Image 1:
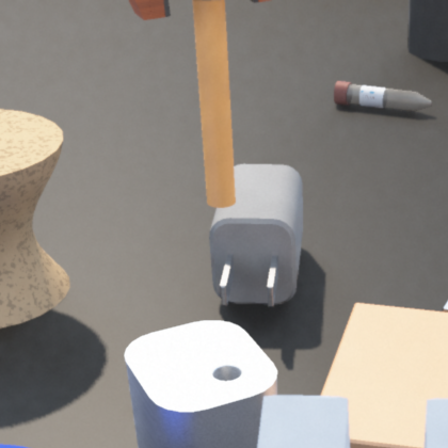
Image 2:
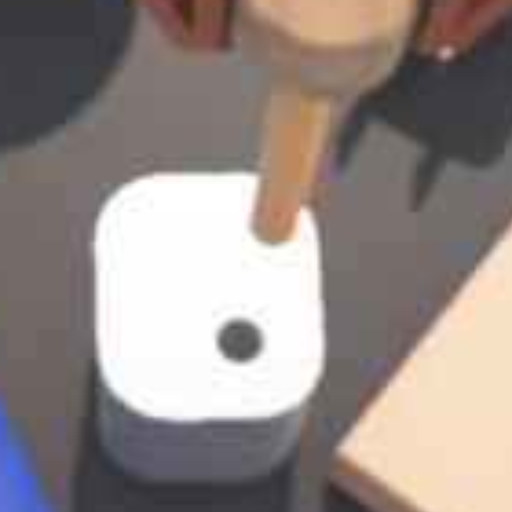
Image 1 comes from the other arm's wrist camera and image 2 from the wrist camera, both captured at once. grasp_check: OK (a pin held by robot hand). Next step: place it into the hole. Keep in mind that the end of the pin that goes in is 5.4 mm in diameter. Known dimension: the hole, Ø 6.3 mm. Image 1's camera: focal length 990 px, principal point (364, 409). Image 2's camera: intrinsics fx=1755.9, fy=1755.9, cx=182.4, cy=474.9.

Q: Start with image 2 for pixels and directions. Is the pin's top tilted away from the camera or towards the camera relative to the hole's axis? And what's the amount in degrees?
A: 0°
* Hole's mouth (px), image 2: (240, 340)
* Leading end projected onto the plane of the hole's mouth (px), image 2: (240, 368)
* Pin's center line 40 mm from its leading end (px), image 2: (322, 12)
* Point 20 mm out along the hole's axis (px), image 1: (221, 291)
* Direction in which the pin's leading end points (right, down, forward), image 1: [-0.02, 0.81, 0.58]
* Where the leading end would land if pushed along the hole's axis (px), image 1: (233, 381)
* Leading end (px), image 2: (272, 225)
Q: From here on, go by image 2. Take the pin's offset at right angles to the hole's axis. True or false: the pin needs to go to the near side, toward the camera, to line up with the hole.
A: False
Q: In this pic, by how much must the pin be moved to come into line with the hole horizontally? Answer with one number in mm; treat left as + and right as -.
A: +1 mm
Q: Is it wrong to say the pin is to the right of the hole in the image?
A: No
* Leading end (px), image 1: (221, 202)
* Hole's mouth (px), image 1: (227, 372)
